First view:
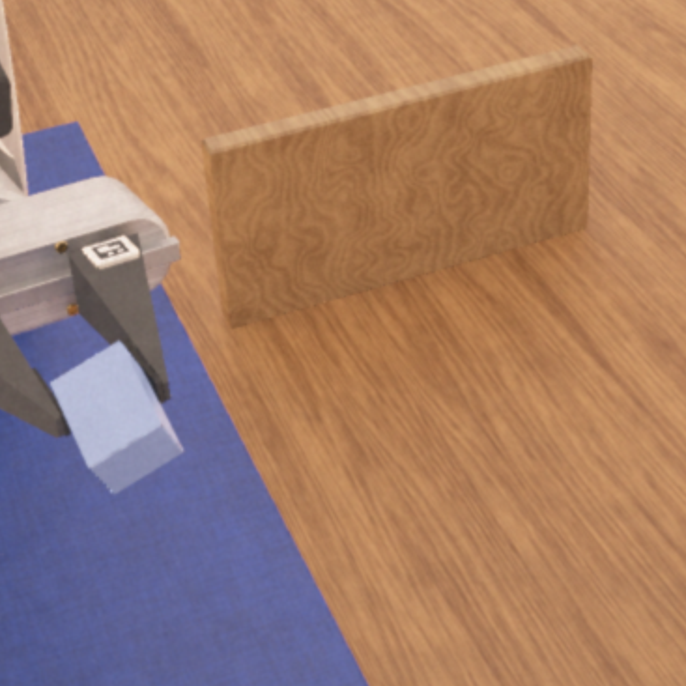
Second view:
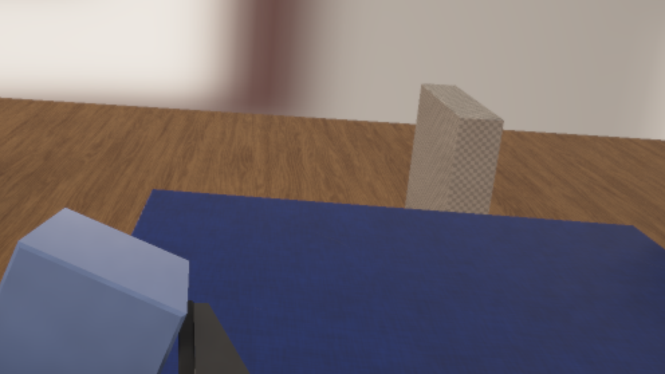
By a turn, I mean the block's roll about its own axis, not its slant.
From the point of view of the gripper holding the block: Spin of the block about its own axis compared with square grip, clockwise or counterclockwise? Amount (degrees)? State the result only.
Clockwise, 23.2°
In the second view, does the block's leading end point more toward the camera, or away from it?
Away
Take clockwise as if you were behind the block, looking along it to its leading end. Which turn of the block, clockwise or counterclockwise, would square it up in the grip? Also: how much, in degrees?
Counterclockwise, 23.2°
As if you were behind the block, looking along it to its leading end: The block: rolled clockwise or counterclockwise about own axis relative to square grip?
Clockwise
